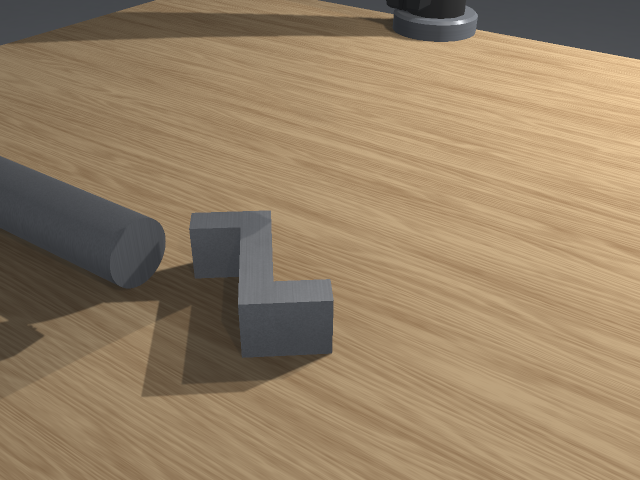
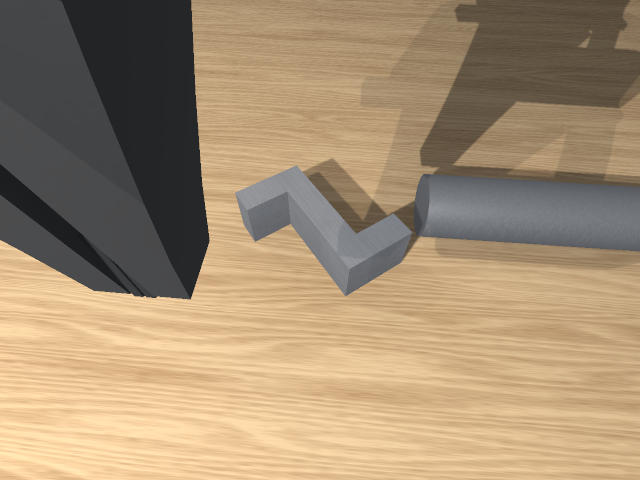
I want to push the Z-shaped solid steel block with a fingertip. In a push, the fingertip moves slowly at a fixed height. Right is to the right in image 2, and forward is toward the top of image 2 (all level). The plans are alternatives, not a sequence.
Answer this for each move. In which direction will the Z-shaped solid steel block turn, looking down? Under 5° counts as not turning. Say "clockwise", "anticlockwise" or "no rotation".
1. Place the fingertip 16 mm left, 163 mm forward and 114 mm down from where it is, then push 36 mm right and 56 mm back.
no rotation
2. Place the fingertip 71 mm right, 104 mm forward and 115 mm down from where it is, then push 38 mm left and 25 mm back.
clockwise
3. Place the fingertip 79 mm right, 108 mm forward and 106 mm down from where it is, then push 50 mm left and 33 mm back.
clockwise
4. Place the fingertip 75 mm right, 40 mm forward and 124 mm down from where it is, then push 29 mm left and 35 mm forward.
no rotation
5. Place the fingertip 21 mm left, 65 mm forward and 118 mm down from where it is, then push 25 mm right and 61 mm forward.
clockwise
